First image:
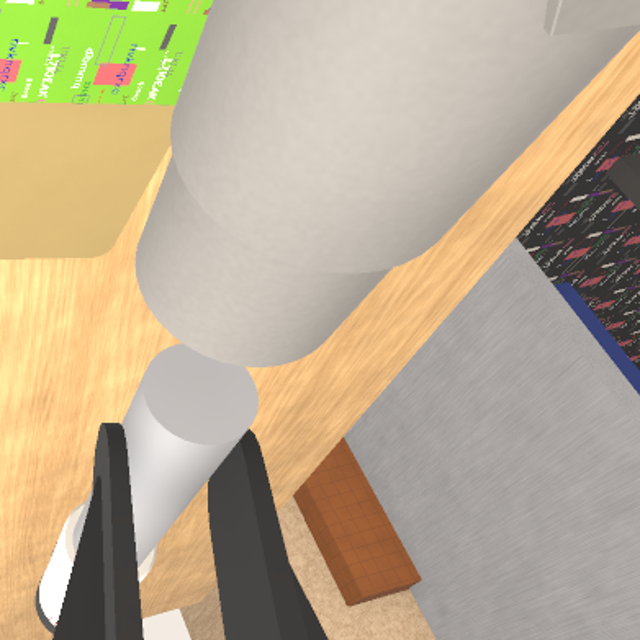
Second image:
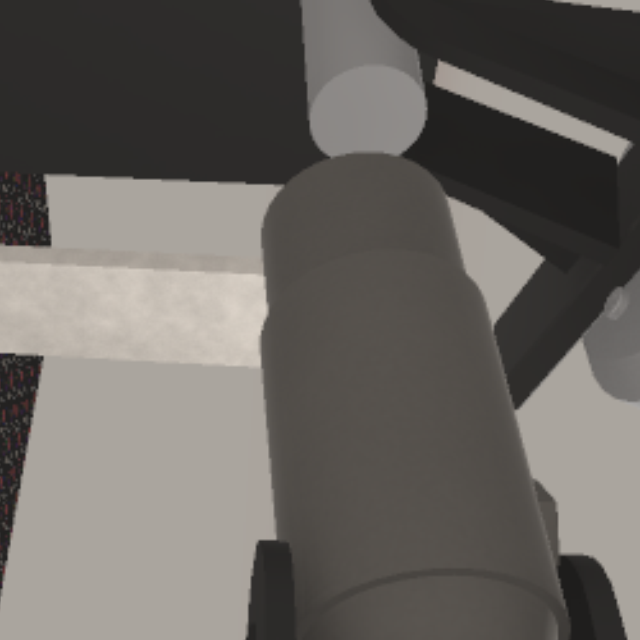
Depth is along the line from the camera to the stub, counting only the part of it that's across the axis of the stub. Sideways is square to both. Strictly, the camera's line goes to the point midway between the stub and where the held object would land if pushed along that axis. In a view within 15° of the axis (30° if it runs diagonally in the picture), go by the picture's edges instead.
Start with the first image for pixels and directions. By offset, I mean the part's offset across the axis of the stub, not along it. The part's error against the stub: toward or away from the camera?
Away
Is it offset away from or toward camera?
Away
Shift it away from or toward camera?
Toward
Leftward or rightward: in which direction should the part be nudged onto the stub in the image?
Rightward
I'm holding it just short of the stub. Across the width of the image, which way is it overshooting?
To the left.
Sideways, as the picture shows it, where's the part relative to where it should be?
Too far left
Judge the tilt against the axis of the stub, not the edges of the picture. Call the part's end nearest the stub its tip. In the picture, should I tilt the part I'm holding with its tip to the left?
No
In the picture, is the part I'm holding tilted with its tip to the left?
Yes
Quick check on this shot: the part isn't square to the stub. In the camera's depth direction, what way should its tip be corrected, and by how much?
Toward the camera, 1.8°
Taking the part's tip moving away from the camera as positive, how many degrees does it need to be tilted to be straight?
-1.8°
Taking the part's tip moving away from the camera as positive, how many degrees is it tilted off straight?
1.8°
